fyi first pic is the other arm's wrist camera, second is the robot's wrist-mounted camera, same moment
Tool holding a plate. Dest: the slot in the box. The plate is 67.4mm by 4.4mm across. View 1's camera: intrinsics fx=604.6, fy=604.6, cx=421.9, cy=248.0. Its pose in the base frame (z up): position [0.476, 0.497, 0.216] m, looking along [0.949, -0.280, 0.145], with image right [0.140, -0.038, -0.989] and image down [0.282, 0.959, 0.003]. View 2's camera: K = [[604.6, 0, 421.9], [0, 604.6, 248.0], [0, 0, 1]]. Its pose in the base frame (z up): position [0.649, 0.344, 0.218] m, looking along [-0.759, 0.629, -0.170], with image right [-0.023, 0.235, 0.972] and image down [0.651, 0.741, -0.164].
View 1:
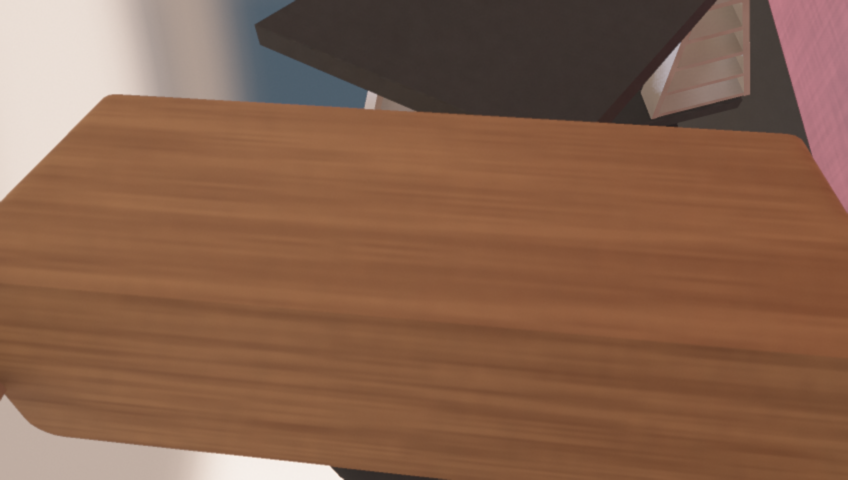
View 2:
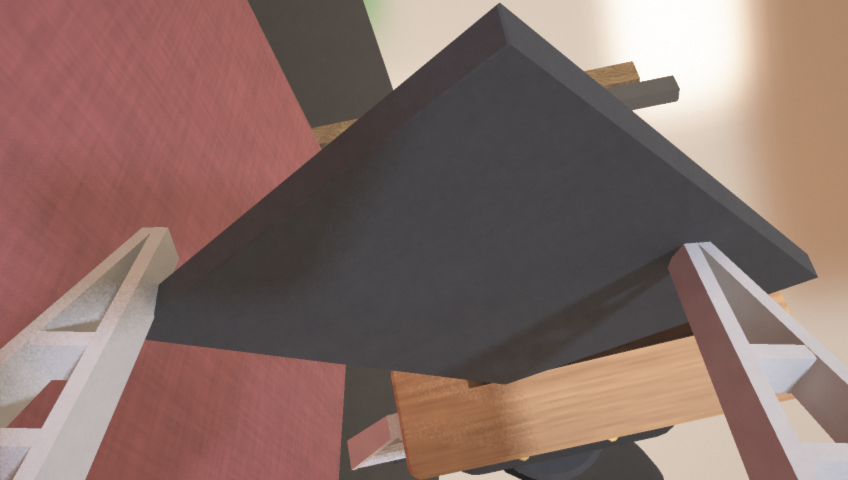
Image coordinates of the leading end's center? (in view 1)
(390, 91)
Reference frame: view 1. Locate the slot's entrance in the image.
(395, 160)
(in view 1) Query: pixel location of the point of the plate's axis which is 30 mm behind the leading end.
(487, 15)
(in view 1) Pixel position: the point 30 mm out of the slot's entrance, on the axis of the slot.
(420, 63)
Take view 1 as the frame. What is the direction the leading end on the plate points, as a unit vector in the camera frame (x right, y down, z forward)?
[-0.61, 0.62, -0.50]
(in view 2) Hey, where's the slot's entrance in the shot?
(604, 345)
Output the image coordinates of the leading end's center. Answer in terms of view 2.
(633, 329)
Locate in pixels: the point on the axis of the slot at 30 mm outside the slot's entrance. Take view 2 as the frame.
(613, 320)
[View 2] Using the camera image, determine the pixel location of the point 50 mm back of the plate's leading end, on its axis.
(475, 283)
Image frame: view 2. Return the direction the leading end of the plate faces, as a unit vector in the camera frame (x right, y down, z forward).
[0.70, 0.23, 0.68]
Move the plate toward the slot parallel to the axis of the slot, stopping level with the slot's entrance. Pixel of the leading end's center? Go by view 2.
(624, 346)
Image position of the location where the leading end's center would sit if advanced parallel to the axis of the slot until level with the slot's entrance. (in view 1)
(366, 165)
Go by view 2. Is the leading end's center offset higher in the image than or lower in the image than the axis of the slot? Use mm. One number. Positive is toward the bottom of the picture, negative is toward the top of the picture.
0
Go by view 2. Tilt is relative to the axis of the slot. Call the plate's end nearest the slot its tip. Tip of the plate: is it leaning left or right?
Right.
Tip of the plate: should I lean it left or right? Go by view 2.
Left.
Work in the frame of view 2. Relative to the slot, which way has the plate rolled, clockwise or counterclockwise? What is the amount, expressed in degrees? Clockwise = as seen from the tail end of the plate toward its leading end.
0°
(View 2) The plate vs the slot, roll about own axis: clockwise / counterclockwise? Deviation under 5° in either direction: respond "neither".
neither
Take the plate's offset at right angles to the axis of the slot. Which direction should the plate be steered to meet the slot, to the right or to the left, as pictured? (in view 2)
It should be steered to the left.
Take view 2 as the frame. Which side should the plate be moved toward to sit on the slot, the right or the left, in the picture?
left
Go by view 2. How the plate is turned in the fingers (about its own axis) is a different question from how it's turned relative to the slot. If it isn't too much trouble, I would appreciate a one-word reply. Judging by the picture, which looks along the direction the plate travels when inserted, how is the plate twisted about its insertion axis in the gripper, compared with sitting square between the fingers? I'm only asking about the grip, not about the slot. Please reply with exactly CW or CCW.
CCW
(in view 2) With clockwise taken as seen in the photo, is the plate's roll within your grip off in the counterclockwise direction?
Yes
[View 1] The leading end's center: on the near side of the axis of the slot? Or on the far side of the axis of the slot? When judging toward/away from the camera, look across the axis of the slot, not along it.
far side
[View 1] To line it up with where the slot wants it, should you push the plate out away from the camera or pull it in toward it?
Pull in
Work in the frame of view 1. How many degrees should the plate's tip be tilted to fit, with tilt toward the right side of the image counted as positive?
28°
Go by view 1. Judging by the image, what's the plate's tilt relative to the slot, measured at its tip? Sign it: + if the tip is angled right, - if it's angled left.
-28°
